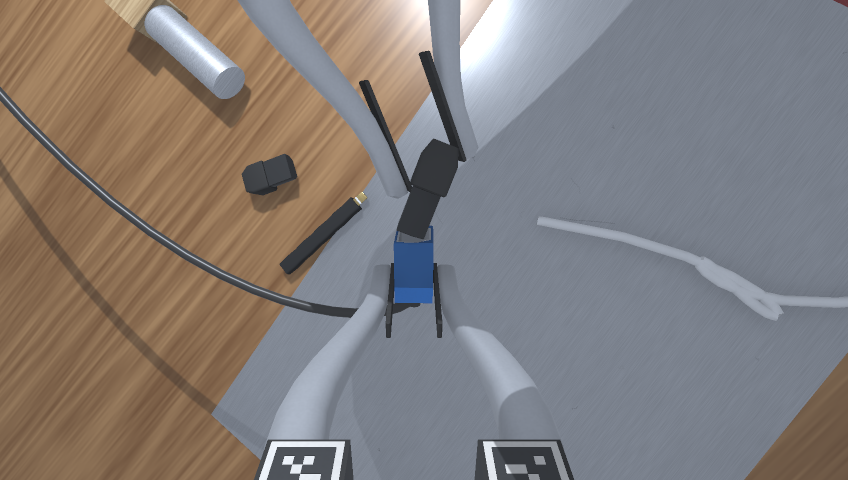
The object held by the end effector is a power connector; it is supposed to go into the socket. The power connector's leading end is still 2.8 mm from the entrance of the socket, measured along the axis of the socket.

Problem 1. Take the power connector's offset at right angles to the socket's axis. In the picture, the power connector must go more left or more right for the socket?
More right
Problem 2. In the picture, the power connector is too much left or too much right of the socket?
Too much left
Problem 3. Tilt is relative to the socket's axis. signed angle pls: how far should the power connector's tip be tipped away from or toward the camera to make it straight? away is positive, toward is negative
+8°
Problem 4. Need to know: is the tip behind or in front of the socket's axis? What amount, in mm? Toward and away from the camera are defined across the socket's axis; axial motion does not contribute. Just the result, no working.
5.5 mm in front
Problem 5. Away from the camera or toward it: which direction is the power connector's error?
Toward the camera.
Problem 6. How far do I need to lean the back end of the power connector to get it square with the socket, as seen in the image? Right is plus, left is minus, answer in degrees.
-21°
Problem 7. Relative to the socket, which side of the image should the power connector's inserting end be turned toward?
Right
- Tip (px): [410, 231]
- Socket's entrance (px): [414, 233]
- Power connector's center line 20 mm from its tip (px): [430, 180]
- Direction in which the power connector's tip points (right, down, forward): [-0.36, 0.91, 0.19]
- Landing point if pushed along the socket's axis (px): [410, 238]
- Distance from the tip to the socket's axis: 5.7 mm
